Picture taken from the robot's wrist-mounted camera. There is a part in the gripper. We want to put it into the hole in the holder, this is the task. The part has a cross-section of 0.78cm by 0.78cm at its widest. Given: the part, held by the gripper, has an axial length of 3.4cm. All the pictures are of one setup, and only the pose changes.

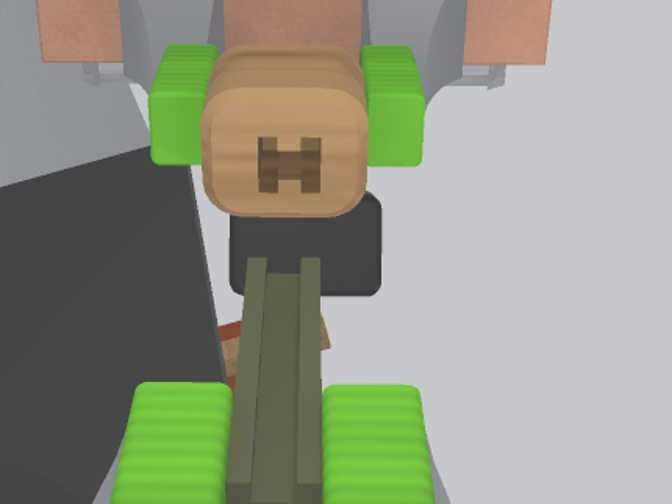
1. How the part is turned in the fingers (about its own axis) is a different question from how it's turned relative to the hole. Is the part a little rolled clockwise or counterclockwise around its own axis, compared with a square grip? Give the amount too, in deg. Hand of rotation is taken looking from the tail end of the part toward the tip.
0°

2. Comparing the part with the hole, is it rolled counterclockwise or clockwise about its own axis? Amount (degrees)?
0°

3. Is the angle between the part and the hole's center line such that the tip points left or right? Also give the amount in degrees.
0°

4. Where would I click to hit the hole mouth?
(289, 165)

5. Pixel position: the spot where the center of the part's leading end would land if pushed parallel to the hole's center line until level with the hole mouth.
(289, 165)

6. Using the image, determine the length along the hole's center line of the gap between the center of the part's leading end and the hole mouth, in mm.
29 mm

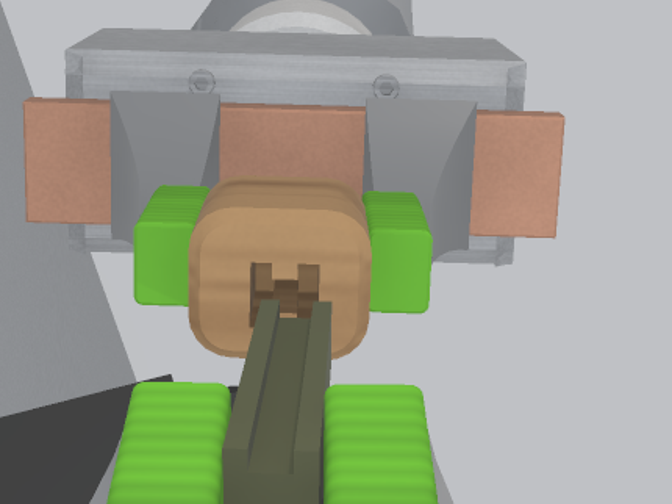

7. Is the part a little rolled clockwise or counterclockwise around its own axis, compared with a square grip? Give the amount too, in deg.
0°

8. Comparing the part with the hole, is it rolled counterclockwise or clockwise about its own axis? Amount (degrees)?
Counterclockwise, 1°

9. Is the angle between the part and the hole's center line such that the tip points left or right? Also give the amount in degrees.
Right, 2°

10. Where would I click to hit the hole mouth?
(284, 296)

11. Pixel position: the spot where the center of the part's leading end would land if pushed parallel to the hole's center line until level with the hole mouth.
(298, 295)

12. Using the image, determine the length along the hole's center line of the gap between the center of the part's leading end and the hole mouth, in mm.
12 mm

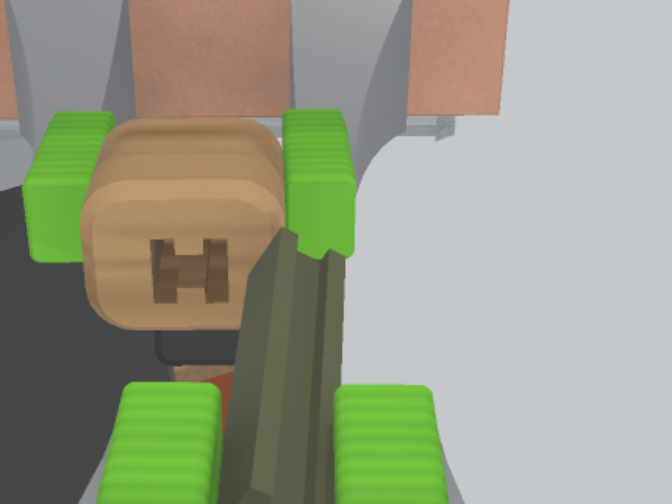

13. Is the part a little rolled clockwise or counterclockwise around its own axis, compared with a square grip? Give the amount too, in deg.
Clockwise, 28°

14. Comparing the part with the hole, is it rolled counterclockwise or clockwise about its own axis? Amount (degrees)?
Clockwise, 28°

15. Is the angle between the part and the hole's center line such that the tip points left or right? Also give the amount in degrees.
Right, 5°

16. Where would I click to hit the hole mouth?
(190, 271)

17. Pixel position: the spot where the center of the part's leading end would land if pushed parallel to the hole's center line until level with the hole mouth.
(296, 256)

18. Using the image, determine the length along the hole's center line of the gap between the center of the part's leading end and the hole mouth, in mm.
2 mm

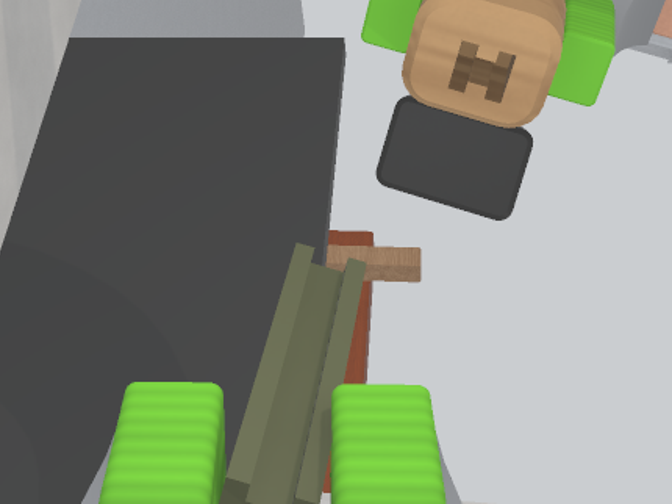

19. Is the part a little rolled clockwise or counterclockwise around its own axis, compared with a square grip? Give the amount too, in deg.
Clockwise, 12°

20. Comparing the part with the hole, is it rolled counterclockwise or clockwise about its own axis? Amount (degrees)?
Clockwise, 1°

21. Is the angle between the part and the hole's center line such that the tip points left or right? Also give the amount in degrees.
Left, 5°

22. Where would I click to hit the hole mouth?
(481, 72)

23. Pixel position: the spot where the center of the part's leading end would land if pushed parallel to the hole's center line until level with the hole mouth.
(409, 63)

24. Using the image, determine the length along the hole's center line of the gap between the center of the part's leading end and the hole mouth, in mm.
58 mm

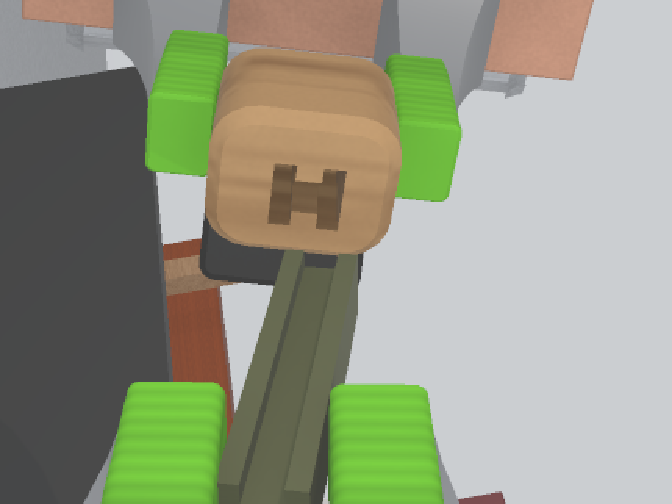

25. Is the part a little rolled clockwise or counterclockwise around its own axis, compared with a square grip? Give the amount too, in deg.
Counterclockwise, 2°

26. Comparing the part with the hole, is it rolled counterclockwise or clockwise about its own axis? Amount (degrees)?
Counterclockwise, 8°

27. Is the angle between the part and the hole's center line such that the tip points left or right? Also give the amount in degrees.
Right, 8°

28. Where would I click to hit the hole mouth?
(306, 197)

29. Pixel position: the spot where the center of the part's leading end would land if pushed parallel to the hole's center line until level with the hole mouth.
(322, 218)

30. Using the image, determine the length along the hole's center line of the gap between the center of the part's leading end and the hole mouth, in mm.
12 mm

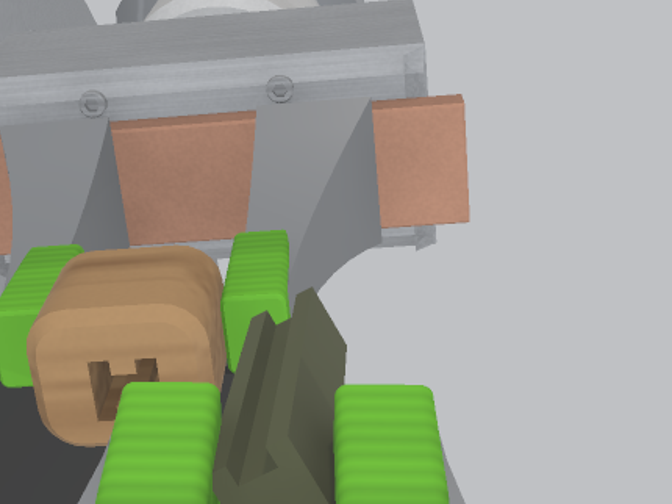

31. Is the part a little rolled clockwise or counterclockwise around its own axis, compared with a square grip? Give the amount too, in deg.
Counterclockwise, 30°

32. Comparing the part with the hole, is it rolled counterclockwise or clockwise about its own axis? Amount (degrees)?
Counterclockwise, 25°

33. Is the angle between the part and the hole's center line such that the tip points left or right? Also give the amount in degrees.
Right, 3°

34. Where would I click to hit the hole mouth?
(126, 390)

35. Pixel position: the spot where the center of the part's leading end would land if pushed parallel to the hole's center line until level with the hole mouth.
(301, 303)

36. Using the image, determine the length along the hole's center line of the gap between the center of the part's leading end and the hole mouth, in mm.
6 mm
